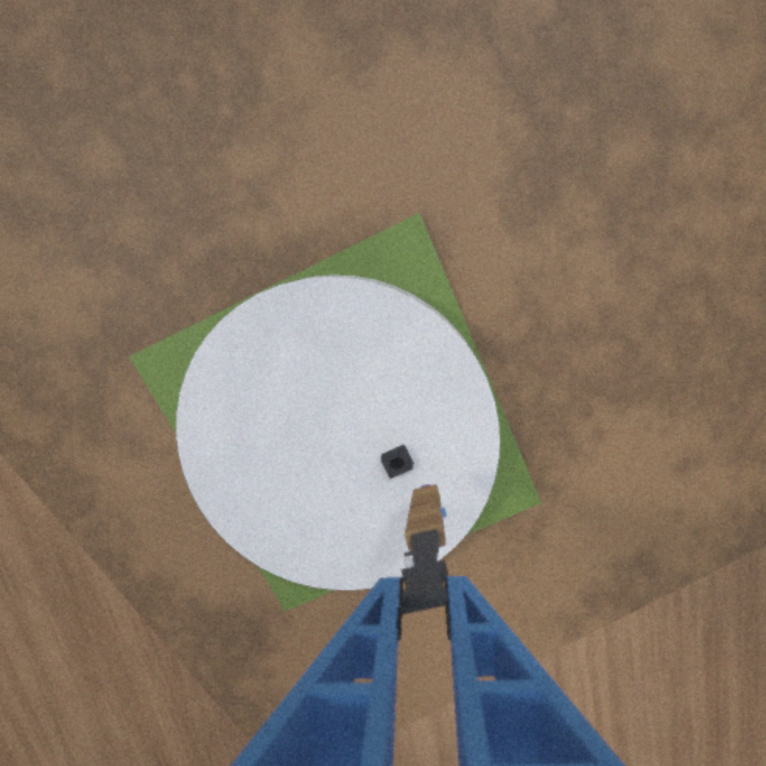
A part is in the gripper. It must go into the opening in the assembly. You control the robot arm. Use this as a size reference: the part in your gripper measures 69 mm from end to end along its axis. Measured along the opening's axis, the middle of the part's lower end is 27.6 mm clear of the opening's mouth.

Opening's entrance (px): (397, 463)
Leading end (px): (426, 489)
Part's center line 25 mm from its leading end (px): (425, 520)
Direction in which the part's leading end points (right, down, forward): [0.00, -0.38, 0.93]
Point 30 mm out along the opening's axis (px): (393, 493)
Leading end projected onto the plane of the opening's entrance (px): (425, 462)
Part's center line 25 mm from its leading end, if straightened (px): (427, 520)
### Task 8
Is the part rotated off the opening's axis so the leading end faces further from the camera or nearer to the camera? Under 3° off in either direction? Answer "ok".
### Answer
ok
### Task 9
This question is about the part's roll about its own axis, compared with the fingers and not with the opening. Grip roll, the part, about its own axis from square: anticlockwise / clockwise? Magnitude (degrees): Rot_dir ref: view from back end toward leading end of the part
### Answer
Unclear from this view: probably between 9° clockwise and 22° anticlockwise. A closer look or another angle would help.
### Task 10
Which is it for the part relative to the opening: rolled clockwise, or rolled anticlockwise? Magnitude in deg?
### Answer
Unclear from this view: somewhere between 18° clockwise and 13° anticlockwise. A closer look or another angle would help.
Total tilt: 1°
